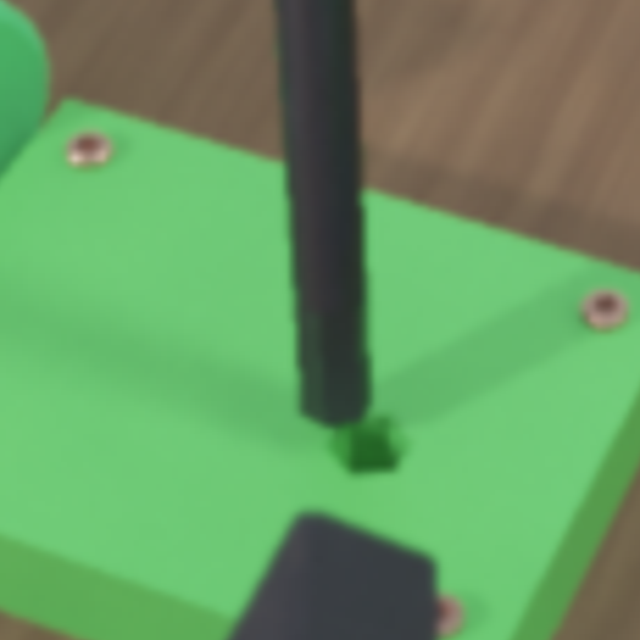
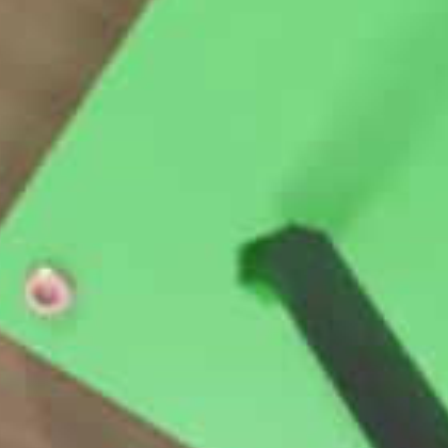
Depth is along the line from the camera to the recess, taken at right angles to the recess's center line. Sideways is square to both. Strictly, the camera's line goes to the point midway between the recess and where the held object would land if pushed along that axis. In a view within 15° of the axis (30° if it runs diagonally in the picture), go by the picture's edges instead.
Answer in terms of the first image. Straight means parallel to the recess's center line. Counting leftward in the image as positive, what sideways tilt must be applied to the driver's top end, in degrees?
2°
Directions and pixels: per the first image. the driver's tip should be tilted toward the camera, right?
no
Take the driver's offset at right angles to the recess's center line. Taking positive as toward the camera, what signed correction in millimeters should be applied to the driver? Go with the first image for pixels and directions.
+1.7 mm
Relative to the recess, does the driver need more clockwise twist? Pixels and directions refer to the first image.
Yes.
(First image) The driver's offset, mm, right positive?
-2.4 mm
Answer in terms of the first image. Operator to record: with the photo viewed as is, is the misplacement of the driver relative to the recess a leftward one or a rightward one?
Leftward
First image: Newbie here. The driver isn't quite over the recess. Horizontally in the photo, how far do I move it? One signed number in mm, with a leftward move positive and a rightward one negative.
-2.4 mm
